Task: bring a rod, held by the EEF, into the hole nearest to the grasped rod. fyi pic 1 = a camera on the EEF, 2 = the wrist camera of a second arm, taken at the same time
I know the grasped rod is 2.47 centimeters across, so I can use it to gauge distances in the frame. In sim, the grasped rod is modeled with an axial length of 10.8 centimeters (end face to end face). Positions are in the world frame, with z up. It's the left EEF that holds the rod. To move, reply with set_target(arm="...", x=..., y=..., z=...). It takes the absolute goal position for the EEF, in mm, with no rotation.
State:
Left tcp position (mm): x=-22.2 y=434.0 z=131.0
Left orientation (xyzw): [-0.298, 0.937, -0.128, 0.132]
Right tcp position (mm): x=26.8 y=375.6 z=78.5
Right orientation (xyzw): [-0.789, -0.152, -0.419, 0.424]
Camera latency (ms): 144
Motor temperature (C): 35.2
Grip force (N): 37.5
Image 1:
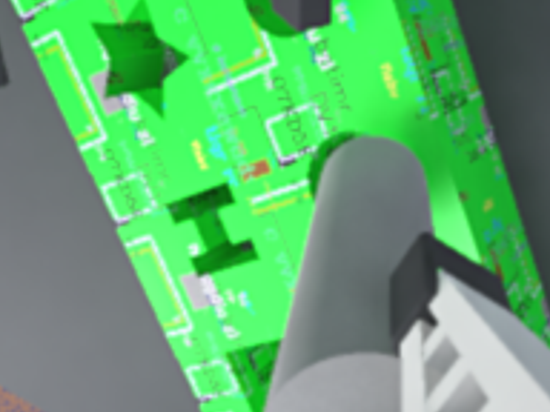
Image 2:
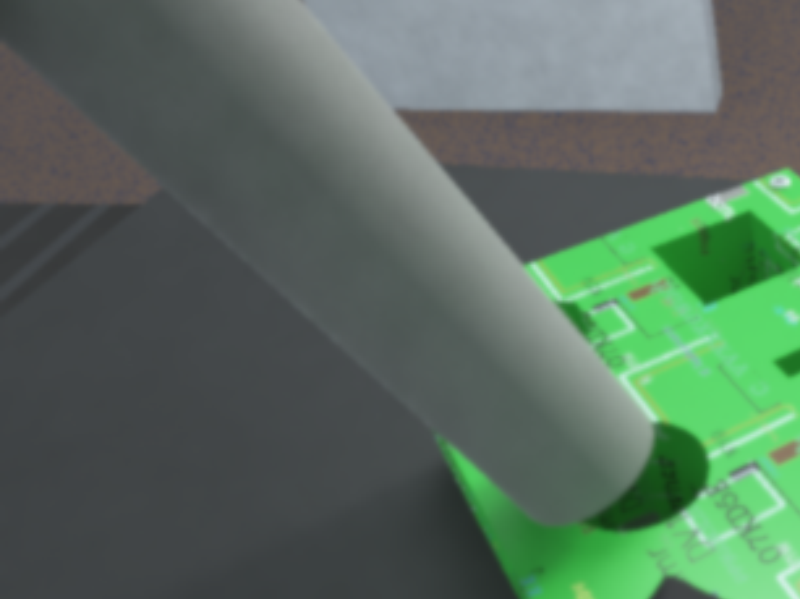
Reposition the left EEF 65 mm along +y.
set_target(arm="left", x=-22.2, y=499.0, z=131.0)
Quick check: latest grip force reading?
37.5 N
